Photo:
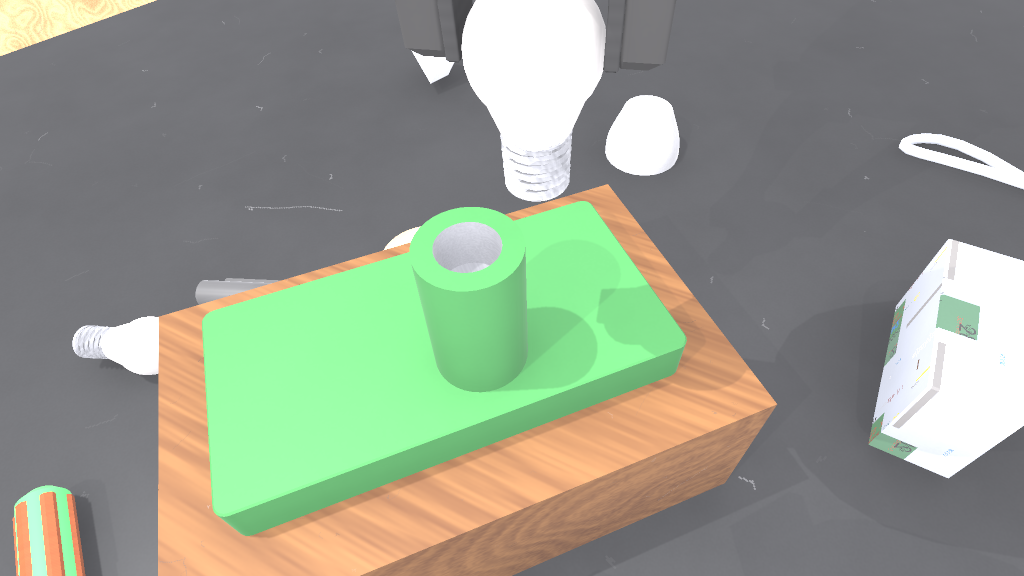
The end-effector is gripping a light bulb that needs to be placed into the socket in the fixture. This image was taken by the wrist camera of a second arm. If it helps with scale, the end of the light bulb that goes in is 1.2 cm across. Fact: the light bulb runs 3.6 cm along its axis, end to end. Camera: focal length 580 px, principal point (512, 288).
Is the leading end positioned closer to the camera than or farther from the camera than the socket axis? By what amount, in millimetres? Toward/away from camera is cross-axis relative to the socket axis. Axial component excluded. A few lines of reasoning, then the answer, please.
Leading end at (537, 180), socket at (467, 246)
Gap along the axis ≈ 11.4 mm
Pushed straight in, it lands at (537, 225)
Its miss has a component of 16.2 px farther from the camera
Scale that way ≈ 3.72 px/mm
Offset = 16.2 / 3.72 = 4.4 mm
So: 4.4 mm farther
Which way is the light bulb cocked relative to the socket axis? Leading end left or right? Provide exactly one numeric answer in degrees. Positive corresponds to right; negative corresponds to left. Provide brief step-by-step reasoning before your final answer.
Leading end at (537, 180)
30 mm back along its center line: (533, 17)
If it were straight, that would be at (537, 12)
The difference has a component of 4.5 px left
At about 7.19 px/mm, that's 4.5 / 7.19 = 0.6 mm
Its upper end leans asin(0.6 / 30) = 1° that way, so its leading end points right
So: 1
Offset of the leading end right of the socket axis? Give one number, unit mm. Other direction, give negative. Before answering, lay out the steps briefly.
Leading end at (537, 180), socket at (467, 246)
Gap along the axis ≈ 11.4 mm
Pushed straight in, it lands at (537, 225)
Its miss has a component of 71.1 px right
Scale that way ≈ 5.2 px/mm
Offset = 71.1 / 5.2 = 13.7 mm
So: 13.7
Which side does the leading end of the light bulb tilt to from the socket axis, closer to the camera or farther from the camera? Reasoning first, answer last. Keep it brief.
If it were straight, the light bulb would be seen about 50° from end-on
It's seen about 47° from end-on
Its upper end leans 50 - 47 = 3° closer to the camera, so its leading end points farther from the camera
So: farther
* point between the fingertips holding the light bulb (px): (535, 50)
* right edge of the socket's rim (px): (502, 244)
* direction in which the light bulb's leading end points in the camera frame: [0.05, 0.60, 0.80]
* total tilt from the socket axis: 3°
